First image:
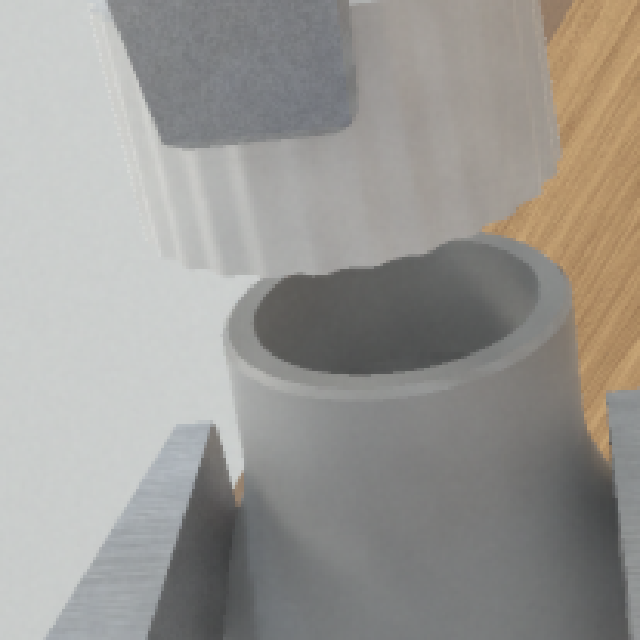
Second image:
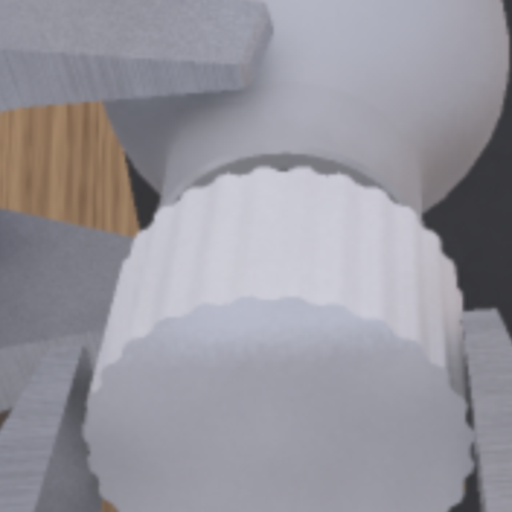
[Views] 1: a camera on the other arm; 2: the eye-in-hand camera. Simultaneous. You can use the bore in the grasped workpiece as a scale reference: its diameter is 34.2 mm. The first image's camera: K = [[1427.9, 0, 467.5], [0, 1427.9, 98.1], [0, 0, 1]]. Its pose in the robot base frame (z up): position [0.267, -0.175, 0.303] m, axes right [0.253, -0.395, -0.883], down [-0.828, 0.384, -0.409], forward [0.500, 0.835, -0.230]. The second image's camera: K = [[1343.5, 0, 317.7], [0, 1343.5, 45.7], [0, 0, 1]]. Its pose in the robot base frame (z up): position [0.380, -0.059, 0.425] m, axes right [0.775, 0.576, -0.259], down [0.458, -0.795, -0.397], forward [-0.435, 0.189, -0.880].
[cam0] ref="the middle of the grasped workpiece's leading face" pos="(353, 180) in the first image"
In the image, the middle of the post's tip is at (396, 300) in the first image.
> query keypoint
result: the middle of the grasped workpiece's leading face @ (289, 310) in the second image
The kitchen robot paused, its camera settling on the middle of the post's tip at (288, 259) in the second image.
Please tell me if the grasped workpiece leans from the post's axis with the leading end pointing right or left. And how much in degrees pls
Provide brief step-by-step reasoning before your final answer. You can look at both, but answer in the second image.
Leading end at (289, 310)
20 mm back along its center line: (279, 439)
If it were straight, that would be at (280, 445)
The difference has a component of 2.0 px left
At about 9.87 px/mm, that's 2.0 / 9.87 = 0.2 mm
Its back end leans asin(0.2 / 20) = 1° that way, so its leading end points right
Answer: right, 1°

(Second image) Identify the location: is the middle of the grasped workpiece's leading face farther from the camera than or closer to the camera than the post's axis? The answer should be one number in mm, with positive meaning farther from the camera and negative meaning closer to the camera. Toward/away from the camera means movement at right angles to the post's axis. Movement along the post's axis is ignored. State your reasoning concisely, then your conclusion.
The second image: leading end at (289, 310), post at (288, 259)
The first image: leading end at (353, 180), post at (396, 300)
Let g be the gap along the axis, d the offset away from the second image's camera, and s the offset to the right in the second image
s ≈ 0.6 mm
In the second image it looks 5.7 mm out along the axis: 0.65 g + 0.76 d = 5.7
In the first image it looks 11.6 mm out along the axis: 0.89 g - 0.16 d + 0.42 s = 11.6
Solving: g = 12.2 mm, d = -3.0 mm
Answer: -3.0

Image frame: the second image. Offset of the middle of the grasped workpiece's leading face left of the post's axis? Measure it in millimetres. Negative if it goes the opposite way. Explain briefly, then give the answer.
Leading end at (289, 310), post at (288, 259)
Gap along the axis ≈ 12.2 mm
Pushed straight on, it lands at (294, 241)
Its miss has a component of 4.6 px right
Scale that way ≈ 8.17 px/mm
Offset = 4.6 / 8.17 = 0.6 mm
Answer: -0.6

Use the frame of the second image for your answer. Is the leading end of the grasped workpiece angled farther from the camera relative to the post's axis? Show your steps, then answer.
Leading end at (289, 310)
20 mm back along its center line: (279, 439)
If it were straight, that would be at (280, 445)
The difference has a component of 6.3 px closer to the camera
At about 6.91 px/mm, that's 6.3 / 6.91 = 0.9 mm
Its back end leans asin(0.9 / 20) = 3° that way, so its leading end points farther from the camera
Answer: yes

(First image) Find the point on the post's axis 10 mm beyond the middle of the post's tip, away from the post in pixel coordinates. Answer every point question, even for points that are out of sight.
(383, 204)

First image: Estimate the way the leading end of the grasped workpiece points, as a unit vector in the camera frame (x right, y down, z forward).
[0.15, 0.93, 0.32]

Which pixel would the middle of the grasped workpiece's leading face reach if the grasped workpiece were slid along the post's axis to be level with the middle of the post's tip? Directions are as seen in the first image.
(369, 296)

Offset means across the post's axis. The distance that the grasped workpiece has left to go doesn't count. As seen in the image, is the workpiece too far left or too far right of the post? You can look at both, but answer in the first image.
Too far left

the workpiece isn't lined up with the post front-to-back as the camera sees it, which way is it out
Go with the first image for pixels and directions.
back, away from the camera
